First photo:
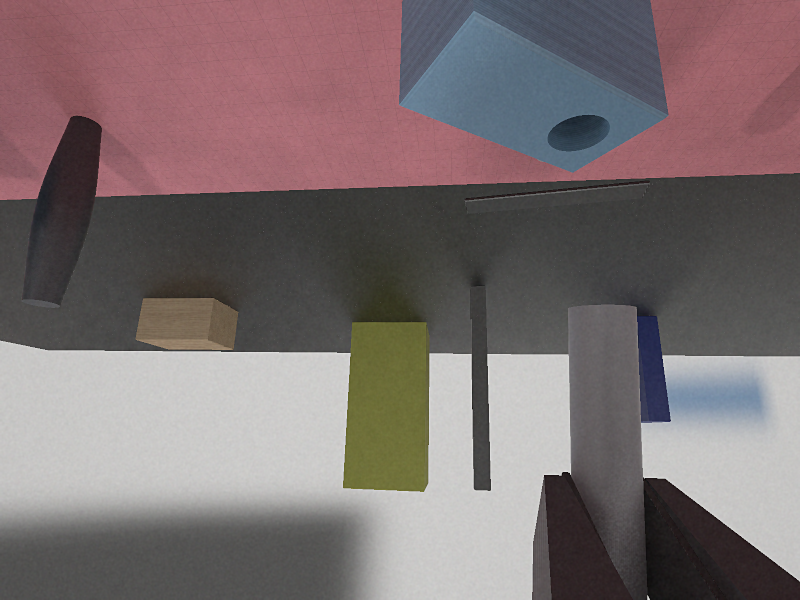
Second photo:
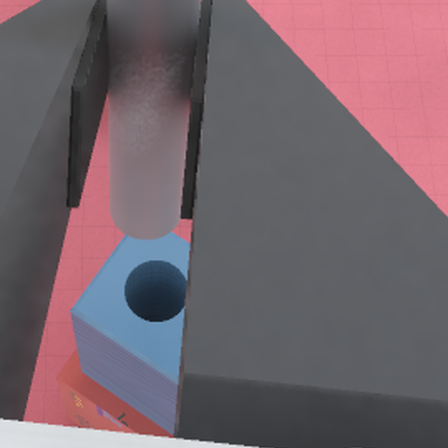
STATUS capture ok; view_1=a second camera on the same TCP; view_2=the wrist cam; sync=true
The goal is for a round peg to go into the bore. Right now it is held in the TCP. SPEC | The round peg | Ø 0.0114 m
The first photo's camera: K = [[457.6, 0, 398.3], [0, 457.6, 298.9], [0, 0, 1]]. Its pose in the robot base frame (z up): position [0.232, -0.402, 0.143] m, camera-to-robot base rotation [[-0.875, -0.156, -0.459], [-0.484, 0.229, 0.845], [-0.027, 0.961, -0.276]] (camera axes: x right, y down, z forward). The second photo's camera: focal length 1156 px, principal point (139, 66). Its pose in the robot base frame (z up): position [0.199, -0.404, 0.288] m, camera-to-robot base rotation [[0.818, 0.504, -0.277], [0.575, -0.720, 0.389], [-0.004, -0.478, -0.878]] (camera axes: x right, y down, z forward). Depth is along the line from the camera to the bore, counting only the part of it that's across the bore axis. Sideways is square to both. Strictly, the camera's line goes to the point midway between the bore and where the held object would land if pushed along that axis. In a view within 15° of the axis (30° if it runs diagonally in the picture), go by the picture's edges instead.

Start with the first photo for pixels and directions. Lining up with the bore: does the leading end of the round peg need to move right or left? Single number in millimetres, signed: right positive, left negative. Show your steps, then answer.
Tip at (601, 308), bore at (578, 134)
Gap along the axis ≈ 35.1 mm
Pushed straight in, it lands at (584, 140)
Its miss has a component of 6.2 px right
Scale that way ≈ 5.49 px/mm
Offset = 6.2 / 5.49 = 1.1 mm
=> -1.1
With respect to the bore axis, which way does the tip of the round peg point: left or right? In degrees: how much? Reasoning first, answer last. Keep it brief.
Tip at (601, 308)
30 mm back along its center line: (606, 481)
If it were straight, that would be at (618, 486)
The difference has a component of 12.4 px left
At about 6.58 px/mm, that's 12.4 / 6.58 = 1.9 mm
Its rear end leans asin(1.9 / 30) = 4° that way, so its tip points right
=> right, 4 degrees
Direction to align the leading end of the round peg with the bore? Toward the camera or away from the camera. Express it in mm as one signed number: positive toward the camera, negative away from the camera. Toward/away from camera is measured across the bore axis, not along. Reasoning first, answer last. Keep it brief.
The first photo: tip at (601, 308), bore at (578, 134)
The second photo: tip at (146, 207), bore at (156, 290)
Let g be the gap along the axis, d the offset away from the first photo's camera, and s the offset to the right in the first photo
s ≈ 1.1 mm
In the first photo it looks 30.6 mm out along the axis: 0.83 g + 0.56 d = 30.6
In the second photo it looks 12.6 mm out along the axis: 0.3 g + 0.9 d - 0.32 s = 12.6
Solving: g = 35.0 mm, d = 2.7 mm
=> 2.7
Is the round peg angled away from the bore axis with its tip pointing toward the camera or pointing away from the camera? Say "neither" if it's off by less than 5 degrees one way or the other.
toward
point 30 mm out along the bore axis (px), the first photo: (591, 278)
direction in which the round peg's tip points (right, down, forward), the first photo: [0.03, -0.99, 0.13]
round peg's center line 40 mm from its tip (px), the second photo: (152, 47)
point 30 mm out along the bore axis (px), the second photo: (158, 232)
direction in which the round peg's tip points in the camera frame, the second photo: [-0.01, 0.61, 0.80]
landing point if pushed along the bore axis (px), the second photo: (145, 279)
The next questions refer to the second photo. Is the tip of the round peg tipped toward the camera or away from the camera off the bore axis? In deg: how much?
toward, 9 degrees
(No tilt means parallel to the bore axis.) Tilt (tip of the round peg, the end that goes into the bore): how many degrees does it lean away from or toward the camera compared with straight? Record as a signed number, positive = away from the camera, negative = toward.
-9°
